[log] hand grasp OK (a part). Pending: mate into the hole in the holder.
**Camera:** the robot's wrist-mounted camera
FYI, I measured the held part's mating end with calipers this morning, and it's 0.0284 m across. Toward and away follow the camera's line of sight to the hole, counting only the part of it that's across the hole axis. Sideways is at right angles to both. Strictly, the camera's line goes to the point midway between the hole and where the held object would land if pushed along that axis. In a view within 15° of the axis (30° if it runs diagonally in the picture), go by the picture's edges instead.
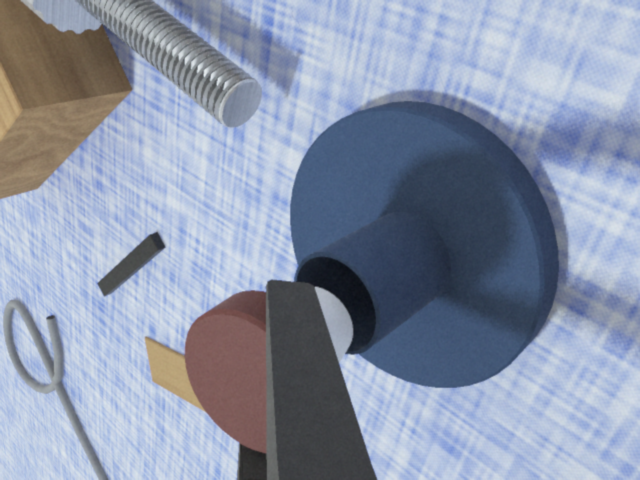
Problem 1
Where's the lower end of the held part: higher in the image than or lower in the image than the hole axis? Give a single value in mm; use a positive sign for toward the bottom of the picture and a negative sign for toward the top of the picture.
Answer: 1.8
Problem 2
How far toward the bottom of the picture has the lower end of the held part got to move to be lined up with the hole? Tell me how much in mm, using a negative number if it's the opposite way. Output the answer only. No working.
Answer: -1.8
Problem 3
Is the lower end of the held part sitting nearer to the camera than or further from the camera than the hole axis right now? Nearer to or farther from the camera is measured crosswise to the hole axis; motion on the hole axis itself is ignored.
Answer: Further
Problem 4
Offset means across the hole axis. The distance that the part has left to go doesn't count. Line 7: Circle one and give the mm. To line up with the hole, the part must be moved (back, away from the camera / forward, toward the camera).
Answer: Forward, toward the camera, 4.7 mm
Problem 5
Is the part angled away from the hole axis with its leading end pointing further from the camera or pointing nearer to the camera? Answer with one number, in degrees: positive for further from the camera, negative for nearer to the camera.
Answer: 7
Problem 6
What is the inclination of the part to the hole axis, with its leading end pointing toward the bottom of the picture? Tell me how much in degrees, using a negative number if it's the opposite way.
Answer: -5
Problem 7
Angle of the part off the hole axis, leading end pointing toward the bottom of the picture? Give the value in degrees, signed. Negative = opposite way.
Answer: -5
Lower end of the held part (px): [319, 321]
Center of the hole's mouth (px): [333, 304]
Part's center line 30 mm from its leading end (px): [255, 375]
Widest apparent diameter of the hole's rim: 103 px
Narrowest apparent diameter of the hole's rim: 69 px
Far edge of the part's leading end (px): [296, 336]
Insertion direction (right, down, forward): [0.64, -0.32, 0.70]
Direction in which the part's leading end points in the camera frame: [0.52, -0.34, 0.78]
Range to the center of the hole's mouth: 17.5 cm
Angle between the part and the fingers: 39°
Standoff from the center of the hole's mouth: 4.0 mm
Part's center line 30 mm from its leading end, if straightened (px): [242, 371]
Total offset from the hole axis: 5.0 mm
